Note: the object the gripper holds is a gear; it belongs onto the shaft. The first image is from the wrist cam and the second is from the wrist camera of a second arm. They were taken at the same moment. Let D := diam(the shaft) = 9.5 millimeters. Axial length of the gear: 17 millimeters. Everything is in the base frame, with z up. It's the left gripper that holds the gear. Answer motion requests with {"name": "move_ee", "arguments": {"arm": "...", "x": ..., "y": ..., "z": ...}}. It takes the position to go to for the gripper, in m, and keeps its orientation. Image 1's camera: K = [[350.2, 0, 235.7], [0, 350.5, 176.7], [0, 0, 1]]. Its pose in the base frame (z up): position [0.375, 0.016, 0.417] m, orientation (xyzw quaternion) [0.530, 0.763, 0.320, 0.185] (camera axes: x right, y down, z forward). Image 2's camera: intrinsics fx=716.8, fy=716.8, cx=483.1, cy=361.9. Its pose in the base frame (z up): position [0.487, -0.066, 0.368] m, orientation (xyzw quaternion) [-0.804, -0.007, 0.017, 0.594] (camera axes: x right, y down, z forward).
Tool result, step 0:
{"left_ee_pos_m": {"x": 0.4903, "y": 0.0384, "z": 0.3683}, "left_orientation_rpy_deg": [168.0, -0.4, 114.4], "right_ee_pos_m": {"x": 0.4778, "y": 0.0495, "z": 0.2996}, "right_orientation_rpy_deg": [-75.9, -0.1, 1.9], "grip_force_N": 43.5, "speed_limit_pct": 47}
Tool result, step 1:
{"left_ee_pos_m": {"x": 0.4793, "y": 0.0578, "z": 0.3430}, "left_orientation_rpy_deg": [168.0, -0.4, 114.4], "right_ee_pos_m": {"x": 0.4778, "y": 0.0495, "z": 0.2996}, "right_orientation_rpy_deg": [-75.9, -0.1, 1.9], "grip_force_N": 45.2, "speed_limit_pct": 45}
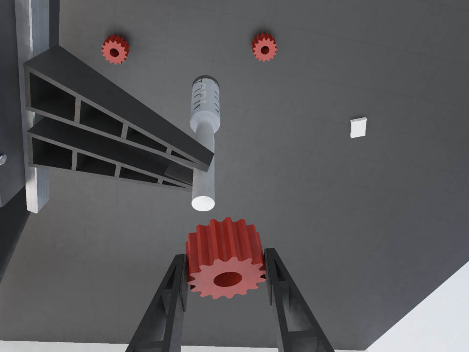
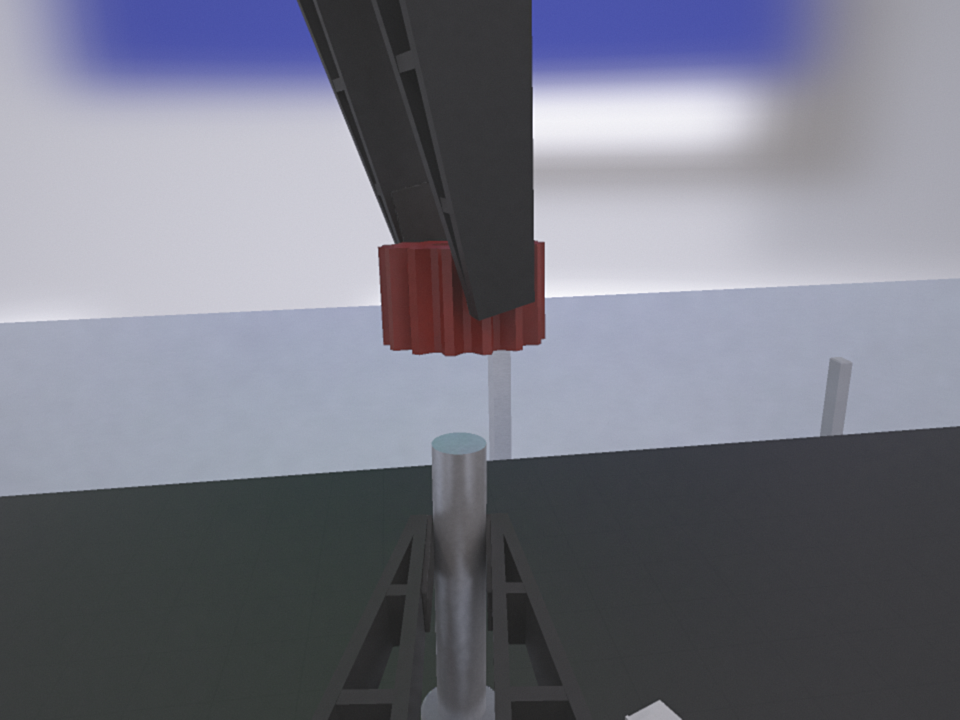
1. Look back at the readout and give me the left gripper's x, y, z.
{"x": 0.4793, "y": 0.0578, "z": 0.3430}
